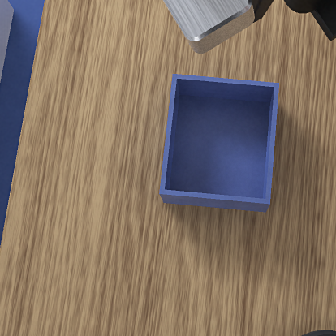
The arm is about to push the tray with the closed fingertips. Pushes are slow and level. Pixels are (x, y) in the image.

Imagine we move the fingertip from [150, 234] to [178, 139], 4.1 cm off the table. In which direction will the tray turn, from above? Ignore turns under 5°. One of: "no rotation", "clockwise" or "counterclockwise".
clockwise
